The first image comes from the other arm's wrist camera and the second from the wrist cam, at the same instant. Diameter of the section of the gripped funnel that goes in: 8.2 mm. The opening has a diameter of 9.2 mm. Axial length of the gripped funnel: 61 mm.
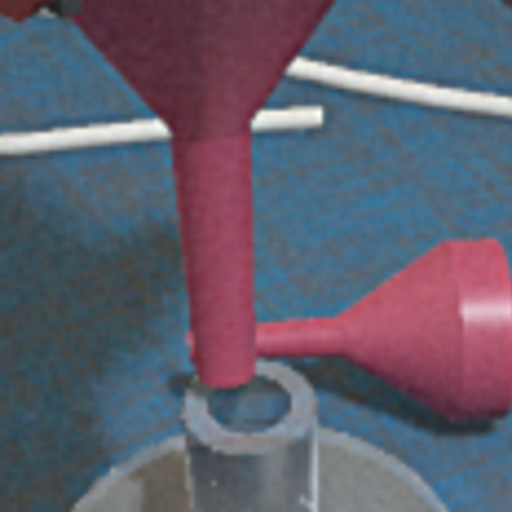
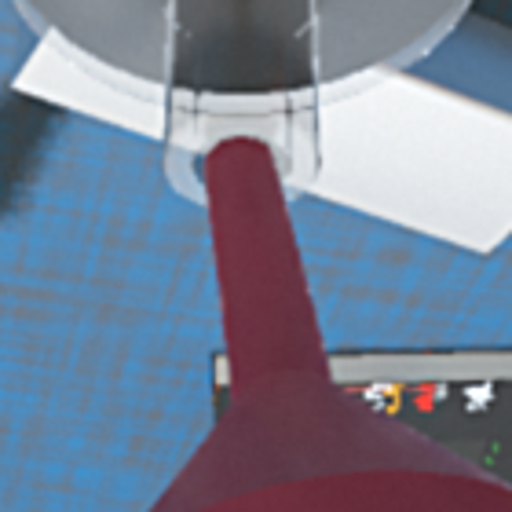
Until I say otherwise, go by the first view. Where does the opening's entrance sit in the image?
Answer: [249, 403]
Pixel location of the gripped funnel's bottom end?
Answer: [225, 371]
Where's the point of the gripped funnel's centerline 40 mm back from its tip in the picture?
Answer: [203, 25]
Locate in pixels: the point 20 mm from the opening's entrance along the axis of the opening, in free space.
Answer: [243, 264]
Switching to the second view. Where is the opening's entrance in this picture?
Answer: [241, 165]
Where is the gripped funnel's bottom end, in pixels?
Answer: [238, 163]
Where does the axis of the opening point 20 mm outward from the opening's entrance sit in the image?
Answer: [241, 345]
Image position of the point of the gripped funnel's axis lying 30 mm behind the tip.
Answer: [286, 411]
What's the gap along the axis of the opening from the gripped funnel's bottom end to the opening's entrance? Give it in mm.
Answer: 2.6 mm
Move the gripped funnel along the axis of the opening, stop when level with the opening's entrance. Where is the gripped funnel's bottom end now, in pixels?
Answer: [238, 141]
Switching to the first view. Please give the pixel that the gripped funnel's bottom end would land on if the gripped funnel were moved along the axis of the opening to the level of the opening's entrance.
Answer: [226, 388]
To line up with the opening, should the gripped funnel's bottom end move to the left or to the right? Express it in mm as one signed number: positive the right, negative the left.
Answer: 2.4
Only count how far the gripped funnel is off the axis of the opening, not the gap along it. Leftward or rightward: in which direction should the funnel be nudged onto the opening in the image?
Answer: Rightward
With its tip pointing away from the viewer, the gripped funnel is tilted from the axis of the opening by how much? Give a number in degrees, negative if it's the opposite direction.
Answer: -12.6
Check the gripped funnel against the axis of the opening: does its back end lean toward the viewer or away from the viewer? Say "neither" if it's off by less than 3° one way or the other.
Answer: Away
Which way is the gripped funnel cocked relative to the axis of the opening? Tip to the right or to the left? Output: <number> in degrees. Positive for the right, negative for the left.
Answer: 0.6
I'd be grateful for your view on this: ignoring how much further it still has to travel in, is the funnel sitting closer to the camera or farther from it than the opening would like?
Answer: farther
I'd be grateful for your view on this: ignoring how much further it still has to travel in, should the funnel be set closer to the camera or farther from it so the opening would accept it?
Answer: closer
